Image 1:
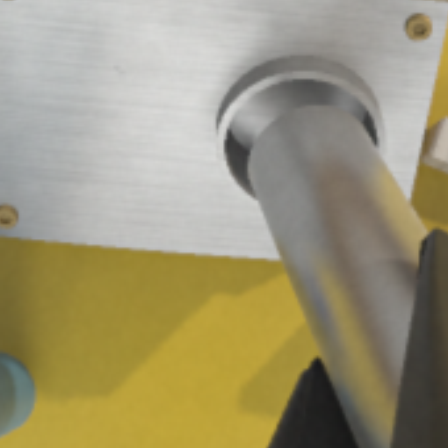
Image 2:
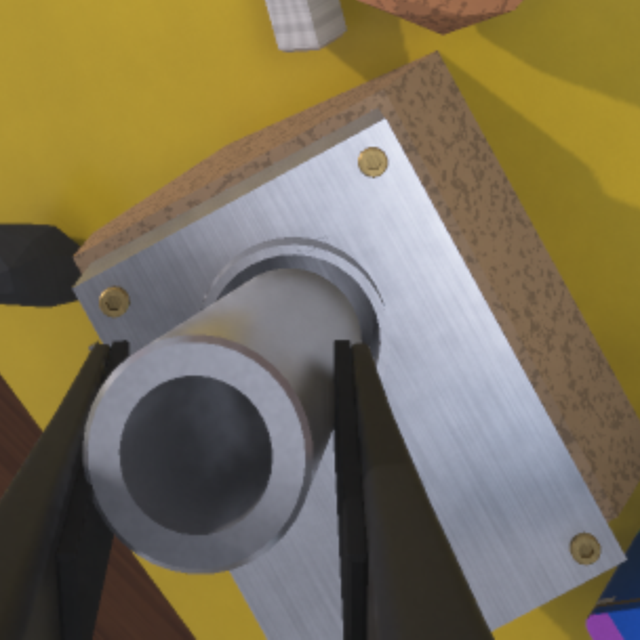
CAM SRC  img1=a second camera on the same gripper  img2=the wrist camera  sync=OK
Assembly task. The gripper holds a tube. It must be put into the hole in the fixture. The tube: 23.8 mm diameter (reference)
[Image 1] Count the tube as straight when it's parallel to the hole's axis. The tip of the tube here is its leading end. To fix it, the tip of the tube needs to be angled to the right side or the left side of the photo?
It needs to be angled to the right side.
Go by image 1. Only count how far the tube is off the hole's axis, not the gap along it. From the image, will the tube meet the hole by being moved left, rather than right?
Yes
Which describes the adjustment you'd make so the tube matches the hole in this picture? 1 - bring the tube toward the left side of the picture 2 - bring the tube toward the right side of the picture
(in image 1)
1
